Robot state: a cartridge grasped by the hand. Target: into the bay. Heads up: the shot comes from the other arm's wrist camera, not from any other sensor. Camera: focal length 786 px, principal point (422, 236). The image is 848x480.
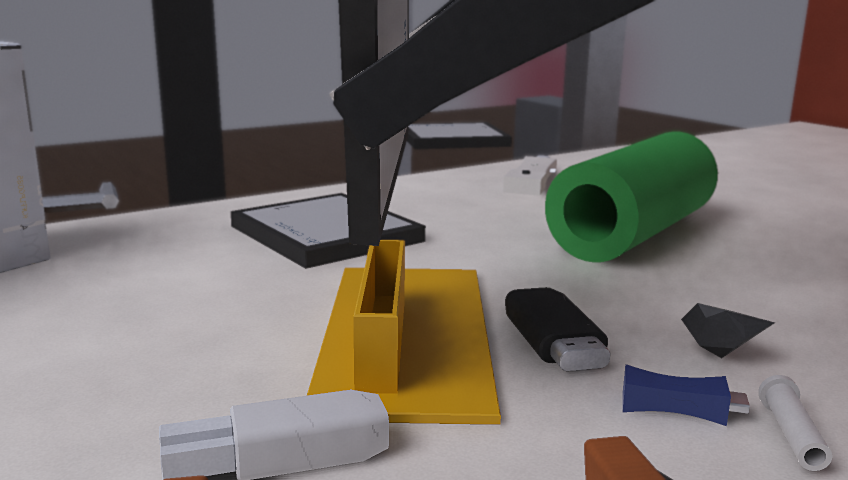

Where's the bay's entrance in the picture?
(382, 272)
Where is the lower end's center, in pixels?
(381, 184)
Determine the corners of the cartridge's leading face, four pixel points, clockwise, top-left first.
(384, 135), (408, 136), (378, 247), (349, 244)
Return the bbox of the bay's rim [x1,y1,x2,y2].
[359, 240, 400, 313]
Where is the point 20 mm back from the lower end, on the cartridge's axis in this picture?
(380, 116)
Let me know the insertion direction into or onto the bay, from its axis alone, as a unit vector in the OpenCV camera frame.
[-0.01, 0.95, 0.30]
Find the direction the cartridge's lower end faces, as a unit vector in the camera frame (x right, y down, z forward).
[-0.02, 0.82, 0.57]
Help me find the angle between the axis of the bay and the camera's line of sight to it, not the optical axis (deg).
70
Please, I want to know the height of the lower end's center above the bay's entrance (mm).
27
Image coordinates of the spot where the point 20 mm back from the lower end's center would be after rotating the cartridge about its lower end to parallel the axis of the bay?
(381, 109)
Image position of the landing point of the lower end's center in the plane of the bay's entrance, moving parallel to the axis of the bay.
(382, 277)
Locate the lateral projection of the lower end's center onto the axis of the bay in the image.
(382, 181)
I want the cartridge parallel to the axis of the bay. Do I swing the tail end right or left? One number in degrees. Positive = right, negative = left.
1
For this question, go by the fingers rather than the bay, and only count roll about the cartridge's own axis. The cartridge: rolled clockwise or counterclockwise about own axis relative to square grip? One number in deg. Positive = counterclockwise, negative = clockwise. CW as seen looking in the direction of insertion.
-5
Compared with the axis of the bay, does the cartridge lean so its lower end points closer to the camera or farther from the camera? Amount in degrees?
17° farther
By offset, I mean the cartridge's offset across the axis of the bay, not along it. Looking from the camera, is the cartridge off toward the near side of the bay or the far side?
Near side
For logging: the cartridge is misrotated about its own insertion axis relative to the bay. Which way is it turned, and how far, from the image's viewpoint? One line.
clockwise 6 degrees
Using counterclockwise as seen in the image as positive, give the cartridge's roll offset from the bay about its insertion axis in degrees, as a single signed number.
-6
